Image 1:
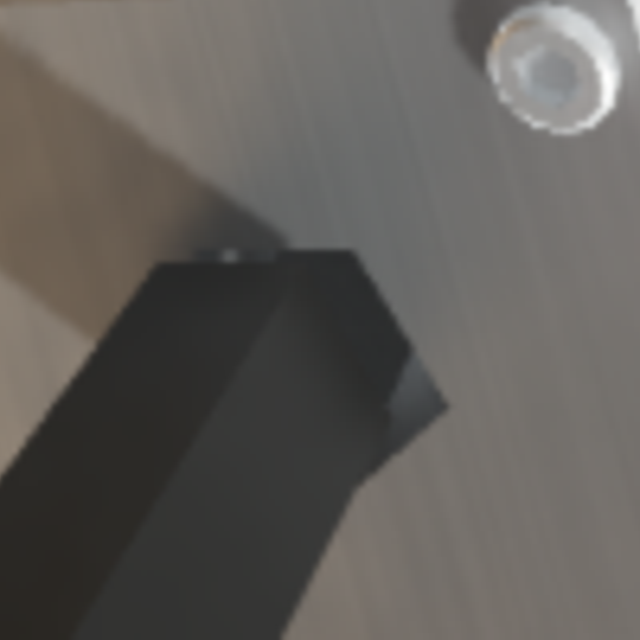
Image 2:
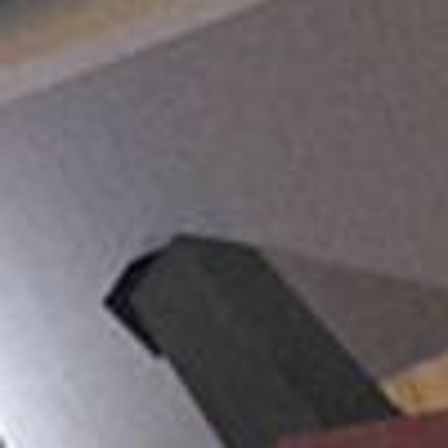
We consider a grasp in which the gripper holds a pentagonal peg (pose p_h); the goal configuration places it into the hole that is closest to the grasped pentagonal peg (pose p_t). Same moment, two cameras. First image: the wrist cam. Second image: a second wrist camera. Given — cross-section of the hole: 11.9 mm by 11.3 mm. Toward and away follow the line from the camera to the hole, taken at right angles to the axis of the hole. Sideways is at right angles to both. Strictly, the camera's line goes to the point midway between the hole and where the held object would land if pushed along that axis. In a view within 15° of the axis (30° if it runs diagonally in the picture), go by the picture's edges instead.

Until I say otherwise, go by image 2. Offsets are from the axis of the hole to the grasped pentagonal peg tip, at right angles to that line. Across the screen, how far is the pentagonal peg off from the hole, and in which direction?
1.9 mm to the right

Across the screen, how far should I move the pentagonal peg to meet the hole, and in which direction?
1.9 mm to the left

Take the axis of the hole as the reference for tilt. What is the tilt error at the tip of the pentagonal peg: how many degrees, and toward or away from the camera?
2° toward the camera

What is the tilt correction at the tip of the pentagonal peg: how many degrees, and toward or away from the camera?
2° away from the camera
